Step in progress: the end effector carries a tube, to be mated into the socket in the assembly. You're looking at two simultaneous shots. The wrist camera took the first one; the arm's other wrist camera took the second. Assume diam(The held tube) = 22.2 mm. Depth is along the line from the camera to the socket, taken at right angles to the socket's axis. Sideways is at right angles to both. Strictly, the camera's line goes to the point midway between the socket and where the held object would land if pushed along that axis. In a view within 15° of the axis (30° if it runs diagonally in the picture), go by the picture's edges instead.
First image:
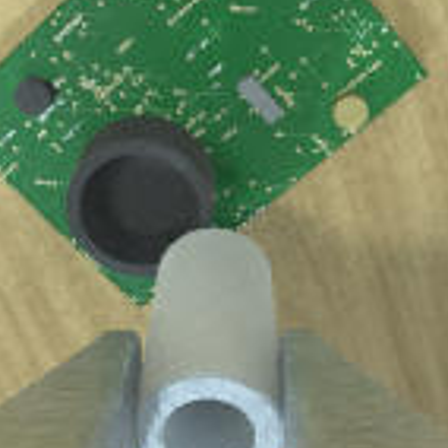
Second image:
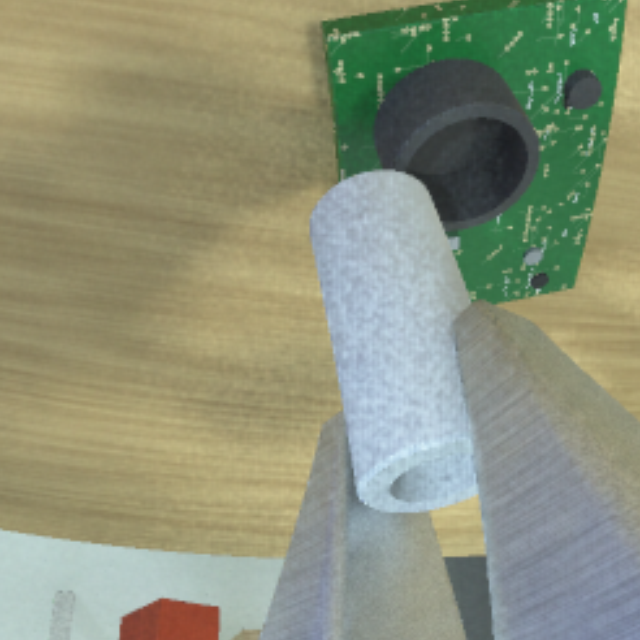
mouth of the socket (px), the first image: [138, 211]
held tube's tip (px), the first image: [214, 280]
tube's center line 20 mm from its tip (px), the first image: [212, 333]
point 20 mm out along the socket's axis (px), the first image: [128, 260]
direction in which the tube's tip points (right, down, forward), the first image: [-0.06, -0.31, 0.95]
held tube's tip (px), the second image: [371, 220]
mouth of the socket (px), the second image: [467, 172]
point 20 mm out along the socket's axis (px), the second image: [501, 253]
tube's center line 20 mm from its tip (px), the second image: [397, 308]
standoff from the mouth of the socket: 5 mm
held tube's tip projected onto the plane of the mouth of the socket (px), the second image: [366, 201]
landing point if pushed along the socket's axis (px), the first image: [214, 267]
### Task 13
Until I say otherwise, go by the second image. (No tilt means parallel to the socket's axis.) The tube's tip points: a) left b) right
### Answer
a
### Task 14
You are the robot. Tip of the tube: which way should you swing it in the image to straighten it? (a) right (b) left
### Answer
a
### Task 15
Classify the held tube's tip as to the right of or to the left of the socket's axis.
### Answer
left
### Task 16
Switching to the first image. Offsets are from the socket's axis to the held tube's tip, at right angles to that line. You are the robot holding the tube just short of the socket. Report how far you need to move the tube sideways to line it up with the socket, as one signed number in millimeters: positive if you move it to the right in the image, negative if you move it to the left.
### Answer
-16 mm
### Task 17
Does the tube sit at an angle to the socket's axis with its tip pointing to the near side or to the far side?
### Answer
far side
